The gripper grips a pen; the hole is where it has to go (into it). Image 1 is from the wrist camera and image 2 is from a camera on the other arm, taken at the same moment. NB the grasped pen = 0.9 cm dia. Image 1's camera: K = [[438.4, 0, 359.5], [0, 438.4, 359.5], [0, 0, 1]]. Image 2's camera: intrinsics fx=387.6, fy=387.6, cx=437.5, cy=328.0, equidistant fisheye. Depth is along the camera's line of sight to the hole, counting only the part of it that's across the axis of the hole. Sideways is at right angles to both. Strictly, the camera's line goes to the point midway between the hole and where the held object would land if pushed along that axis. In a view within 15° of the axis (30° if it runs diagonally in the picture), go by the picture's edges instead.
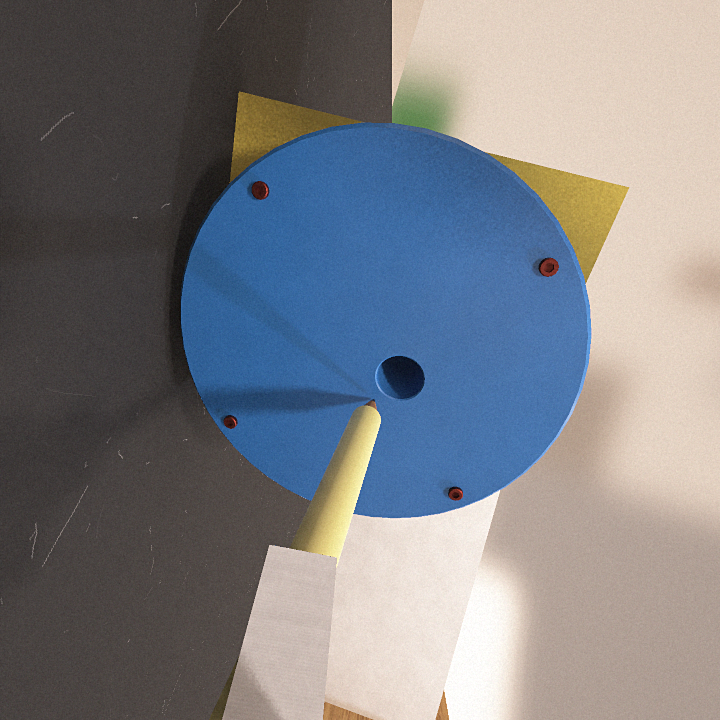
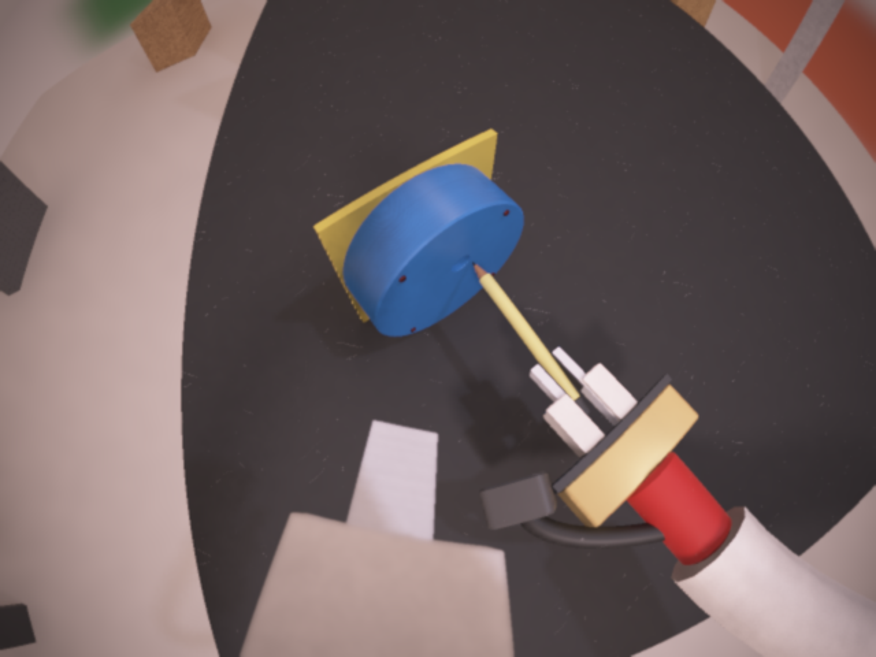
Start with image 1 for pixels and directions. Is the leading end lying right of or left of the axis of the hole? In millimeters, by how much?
6.0 mm left
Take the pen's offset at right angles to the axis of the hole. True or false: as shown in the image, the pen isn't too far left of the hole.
False
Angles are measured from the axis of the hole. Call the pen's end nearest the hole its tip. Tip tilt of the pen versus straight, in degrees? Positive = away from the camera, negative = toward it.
+5°
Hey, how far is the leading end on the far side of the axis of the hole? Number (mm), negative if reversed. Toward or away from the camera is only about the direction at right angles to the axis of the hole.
10.0
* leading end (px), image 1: [373, 400]
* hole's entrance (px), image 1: [399, 378]
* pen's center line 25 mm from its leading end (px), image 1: [360, 433]
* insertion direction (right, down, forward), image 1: [0.19, -0.36, 0.91]
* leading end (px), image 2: [472, 262]
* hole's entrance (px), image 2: [460, 263]
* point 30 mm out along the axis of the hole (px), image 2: [488, 294]
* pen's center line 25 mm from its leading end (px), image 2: [492, 288]
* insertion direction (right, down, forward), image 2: [-0.60, -0.74, 0.29]
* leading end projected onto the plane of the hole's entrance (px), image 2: [471, 260]
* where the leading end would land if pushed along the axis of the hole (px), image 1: [374, 398]
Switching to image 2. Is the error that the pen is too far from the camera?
Yes
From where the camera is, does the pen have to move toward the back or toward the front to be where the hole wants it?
front
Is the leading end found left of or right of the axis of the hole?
right
